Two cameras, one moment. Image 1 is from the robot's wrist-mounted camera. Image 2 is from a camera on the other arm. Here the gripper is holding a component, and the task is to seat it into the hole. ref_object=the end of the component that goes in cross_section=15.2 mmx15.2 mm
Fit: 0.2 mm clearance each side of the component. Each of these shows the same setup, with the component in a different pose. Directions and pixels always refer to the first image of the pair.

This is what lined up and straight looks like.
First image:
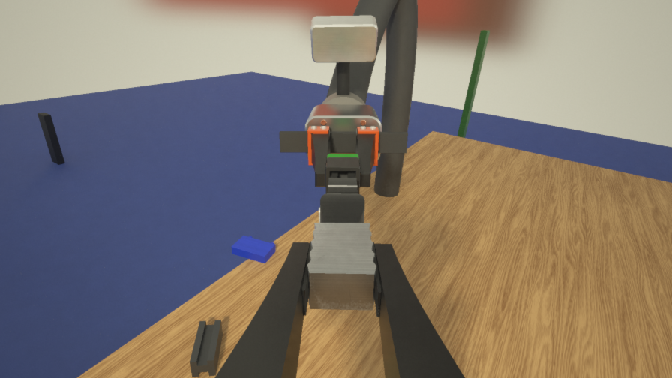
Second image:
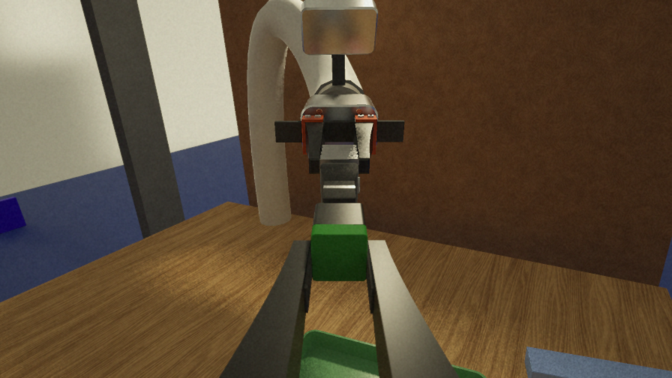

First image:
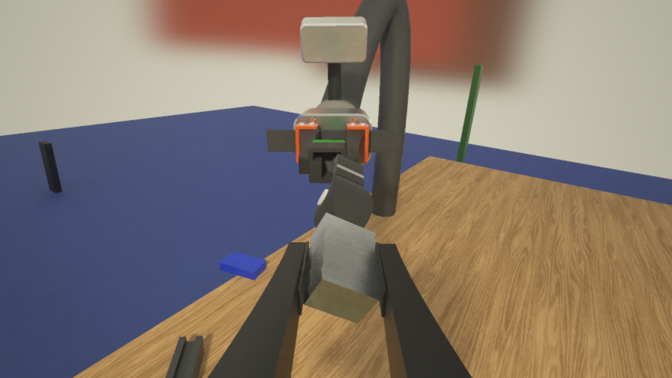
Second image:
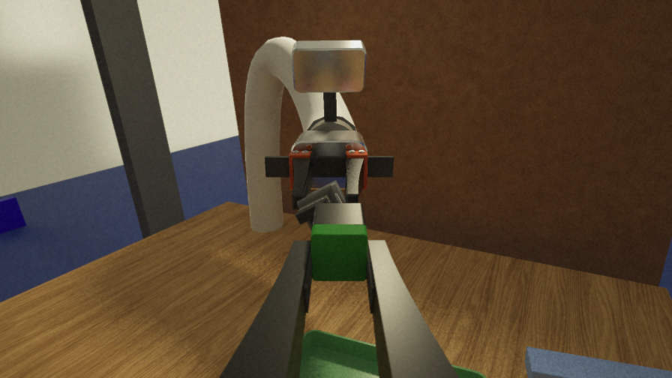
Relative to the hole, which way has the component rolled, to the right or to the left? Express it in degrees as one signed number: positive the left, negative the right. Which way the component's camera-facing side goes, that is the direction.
-27.1
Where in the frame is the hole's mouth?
(326, 165)
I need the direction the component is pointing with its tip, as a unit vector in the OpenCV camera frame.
[0.04, -0.56, 0.83]

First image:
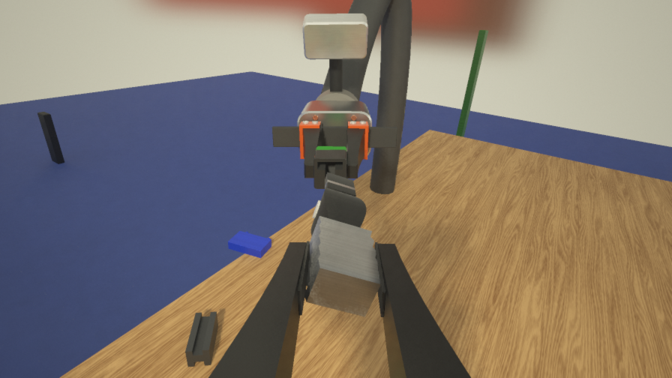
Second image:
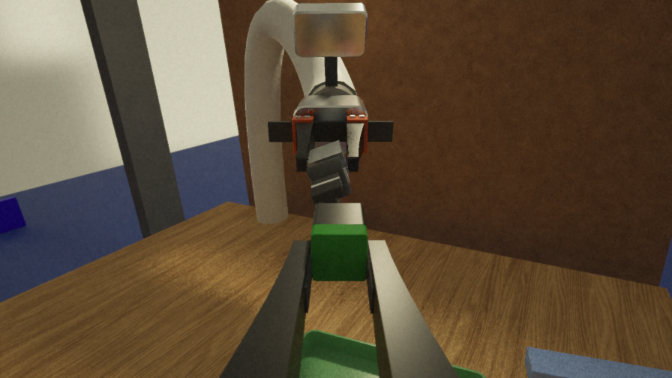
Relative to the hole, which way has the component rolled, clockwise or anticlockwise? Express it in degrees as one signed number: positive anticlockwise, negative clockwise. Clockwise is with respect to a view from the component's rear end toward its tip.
-19.0
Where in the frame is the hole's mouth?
(330, 174)
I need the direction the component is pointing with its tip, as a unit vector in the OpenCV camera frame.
[-0.02, -0.40, 0.92]

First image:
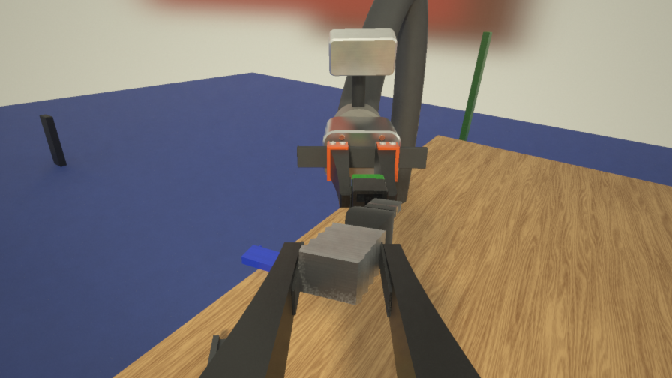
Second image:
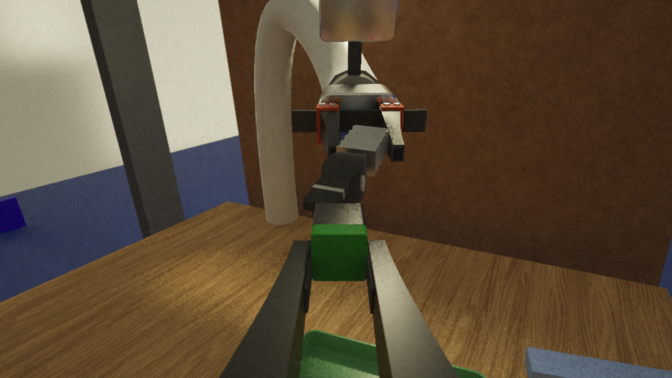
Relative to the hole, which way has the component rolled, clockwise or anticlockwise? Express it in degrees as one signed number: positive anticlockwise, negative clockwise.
0.0
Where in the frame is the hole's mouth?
(369, 206)
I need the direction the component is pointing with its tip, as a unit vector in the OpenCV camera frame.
[0.37, -0.18, 0.91]

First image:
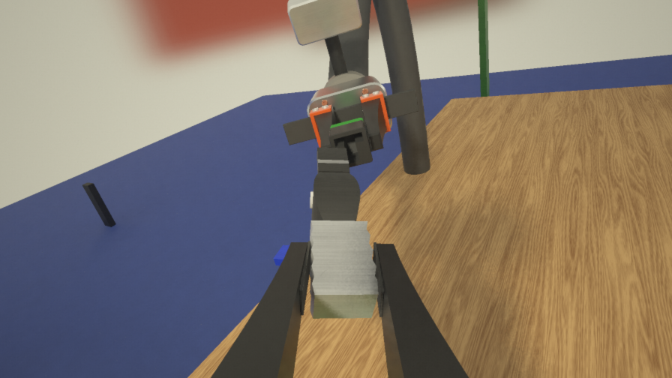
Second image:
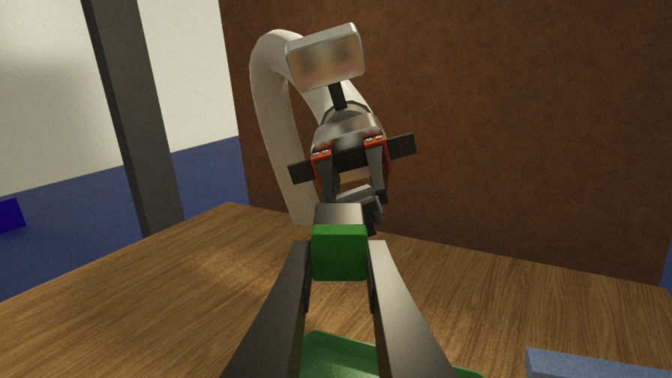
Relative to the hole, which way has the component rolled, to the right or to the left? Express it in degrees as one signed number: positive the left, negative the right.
-19.8
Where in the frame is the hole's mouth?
(351, 149)
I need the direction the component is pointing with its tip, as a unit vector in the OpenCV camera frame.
[-0.06, -0.64, 0.77]
